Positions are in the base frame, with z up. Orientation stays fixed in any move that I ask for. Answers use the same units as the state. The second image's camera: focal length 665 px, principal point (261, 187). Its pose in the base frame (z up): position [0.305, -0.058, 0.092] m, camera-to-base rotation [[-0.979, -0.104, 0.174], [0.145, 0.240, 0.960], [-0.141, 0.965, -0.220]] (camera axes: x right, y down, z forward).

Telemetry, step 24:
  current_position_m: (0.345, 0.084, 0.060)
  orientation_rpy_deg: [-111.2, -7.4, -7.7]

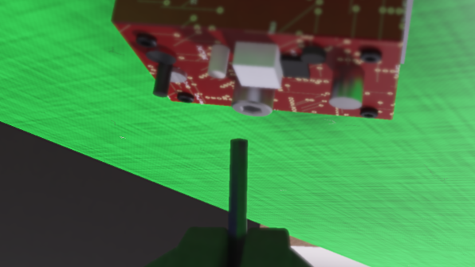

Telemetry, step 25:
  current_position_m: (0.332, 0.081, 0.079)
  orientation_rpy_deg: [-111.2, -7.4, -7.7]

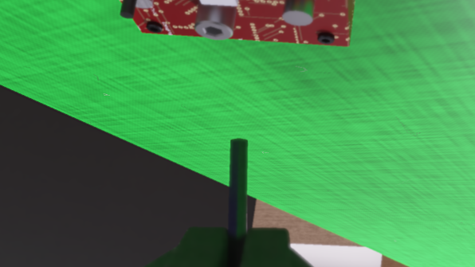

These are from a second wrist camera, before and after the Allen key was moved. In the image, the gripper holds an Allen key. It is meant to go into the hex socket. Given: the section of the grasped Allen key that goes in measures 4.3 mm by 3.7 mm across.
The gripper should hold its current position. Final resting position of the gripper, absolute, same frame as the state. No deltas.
(0.332, 0.081, 0.079)
